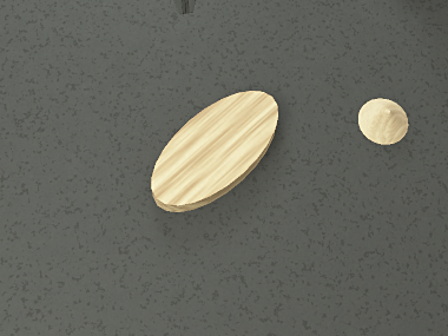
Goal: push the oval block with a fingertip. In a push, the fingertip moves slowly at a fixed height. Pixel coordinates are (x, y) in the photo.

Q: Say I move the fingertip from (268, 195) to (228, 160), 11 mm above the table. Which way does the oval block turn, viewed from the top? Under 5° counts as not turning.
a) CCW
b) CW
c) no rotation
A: c
